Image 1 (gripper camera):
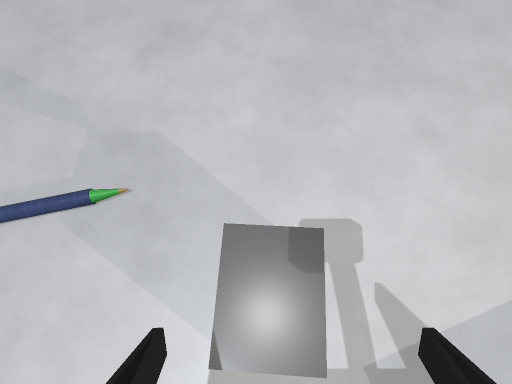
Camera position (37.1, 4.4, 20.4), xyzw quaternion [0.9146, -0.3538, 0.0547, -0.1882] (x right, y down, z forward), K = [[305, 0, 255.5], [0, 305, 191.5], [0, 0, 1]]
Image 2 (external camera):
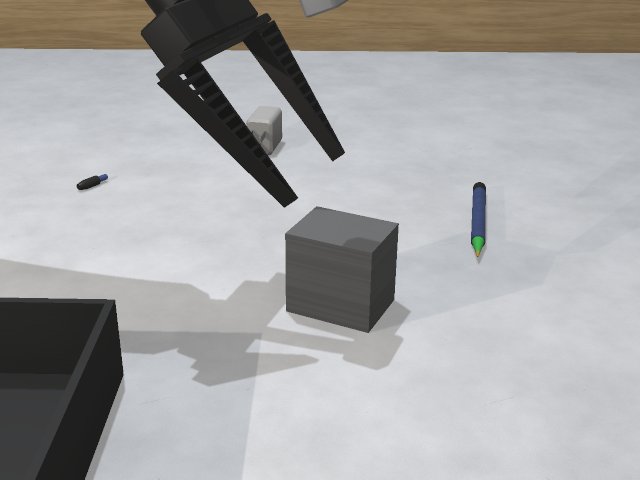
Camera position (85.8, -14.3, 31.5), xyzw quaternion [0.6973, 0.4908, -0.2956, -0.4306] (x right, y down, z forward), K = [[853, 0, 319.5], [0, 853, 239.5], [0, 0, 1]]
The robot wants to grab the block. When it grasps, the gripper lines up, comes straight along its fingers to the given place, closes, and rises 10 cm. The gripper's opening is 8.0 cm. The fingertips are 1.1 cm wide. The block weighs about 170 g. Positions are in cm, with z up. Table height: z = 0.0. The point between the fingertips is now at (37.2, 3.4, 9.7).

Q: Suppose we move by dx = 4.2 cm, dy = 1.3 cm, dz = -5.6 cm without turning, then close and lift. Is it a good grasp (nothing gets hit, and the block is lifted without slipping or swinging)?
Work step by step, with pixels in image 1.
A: Open fingertips: (247, 256) and (399, 255)
Their height above the table: 4.0 cm
Way in: a finger hits the block at (239, 302).
Answer: No.

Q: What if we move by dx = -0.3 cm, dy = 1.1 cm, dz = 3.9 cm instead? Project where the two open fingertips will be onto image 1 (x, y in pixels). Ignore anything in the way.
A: (65, 318) and (454, 317)
